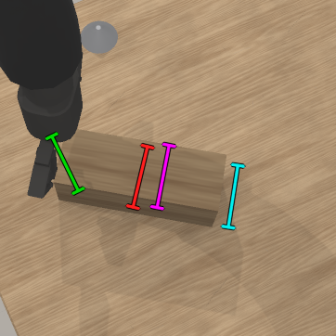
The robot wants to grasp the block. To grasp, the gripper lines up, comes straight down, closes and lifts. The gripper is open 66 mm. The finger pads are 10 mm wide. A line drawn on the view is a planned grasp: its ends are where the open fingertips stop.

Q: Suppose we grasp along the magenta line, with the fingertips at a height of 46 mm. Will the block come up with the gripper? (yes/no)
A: yes
